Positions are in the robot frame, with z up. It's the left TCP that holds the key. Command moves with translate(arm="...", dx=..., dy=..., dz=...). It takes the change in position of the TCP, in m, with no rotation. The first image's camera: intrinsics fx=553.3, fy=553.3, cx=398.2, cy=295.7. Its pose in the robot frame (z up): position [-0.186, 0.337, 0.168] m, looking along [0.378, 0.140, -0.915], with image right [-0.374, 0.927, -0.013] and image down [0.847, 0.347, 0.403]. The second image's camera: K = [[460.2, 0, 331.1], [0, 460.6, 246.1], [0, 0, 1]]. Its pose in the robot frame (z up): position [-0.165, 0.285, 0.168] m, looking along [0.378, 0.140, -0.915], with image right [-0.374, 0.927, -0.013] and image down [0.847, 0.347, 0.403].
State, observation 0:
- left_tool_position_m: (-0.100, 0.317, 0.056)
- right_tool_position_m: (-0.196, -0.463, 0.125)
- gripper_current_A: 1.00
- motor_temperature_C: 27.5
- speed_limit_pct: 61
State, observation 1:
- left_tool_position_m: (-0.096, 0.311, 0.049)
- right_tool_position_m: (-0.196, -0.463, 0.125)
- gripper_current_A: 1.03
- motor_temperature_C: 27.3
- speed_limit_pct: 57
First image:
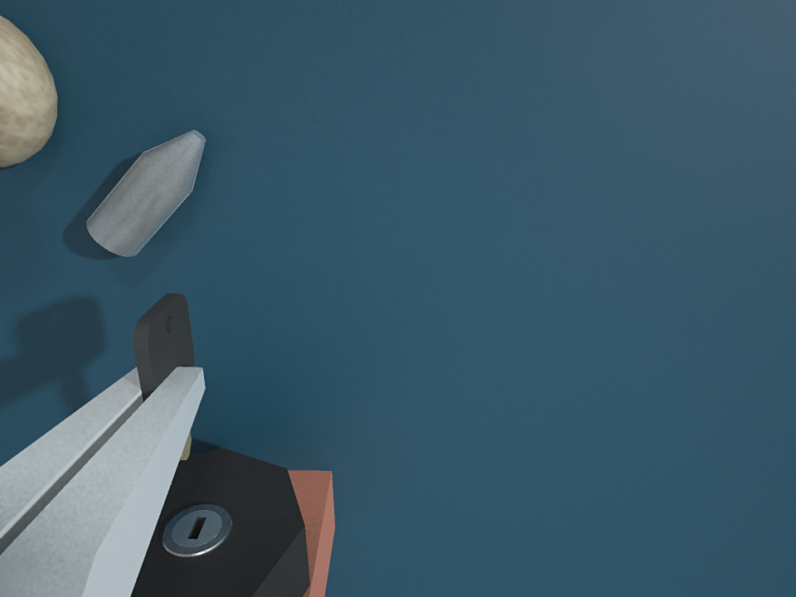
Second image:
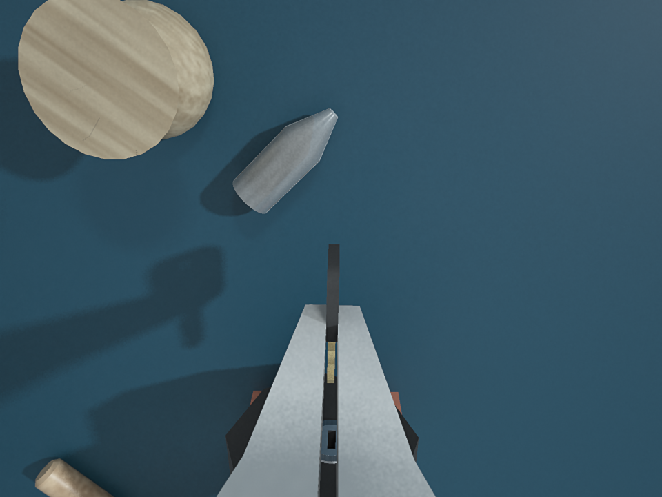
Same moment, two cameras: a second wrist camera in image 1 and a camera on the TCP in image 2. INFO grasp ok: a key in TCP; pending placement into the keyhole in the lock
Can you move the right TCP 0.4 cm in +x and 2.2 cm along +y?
translate(arm="right", dx=0.004, dy=0.022, dz=0.000)
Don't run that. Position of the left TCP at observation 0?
(-0.100, 0.317, 0.056)
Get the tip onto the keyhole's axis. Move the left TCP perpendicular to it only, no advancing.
translate(arm="left", dx=0.000, dy=0.000, dz=0.001)
